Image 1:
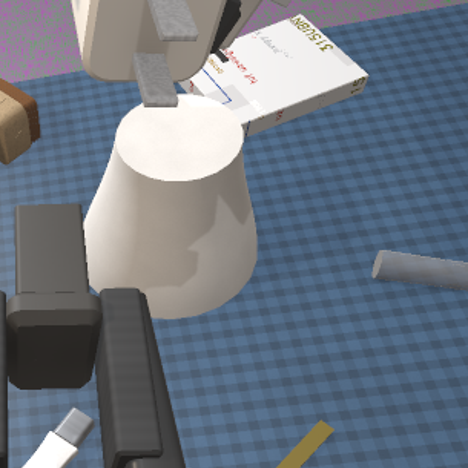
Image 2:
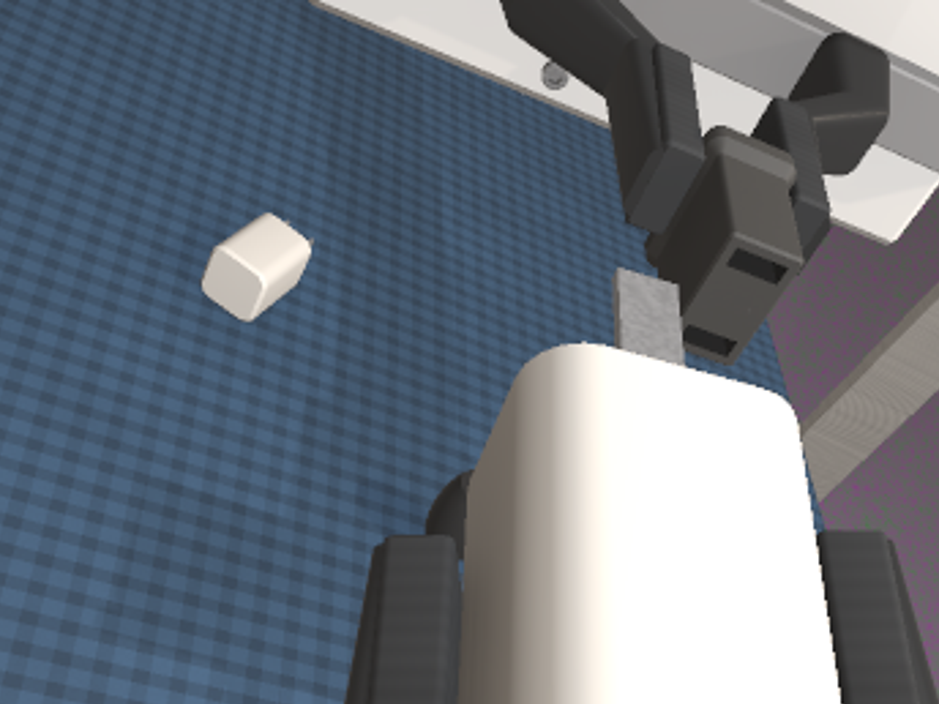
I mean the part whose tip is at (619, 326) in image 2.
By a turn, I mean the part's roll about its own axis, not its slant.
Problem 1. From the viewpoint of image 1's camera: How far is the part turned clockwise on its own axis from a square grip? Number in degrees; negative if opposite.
-20
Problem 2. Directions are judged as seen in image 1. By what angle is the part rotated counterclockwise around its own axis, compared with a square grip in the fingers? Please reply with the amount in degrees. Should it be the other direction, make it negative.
20
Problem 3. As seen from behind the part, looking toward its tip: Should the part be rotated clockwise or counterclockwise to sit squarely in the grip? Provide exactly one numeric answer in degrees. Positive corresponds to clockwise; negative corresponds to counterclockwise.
-20
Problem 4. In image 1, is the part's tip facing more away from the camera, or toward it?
Toward
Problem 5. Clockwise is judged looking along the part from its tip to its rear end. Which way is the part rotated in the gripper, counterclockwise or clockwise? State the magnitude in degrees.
Counterclockwise, 20°
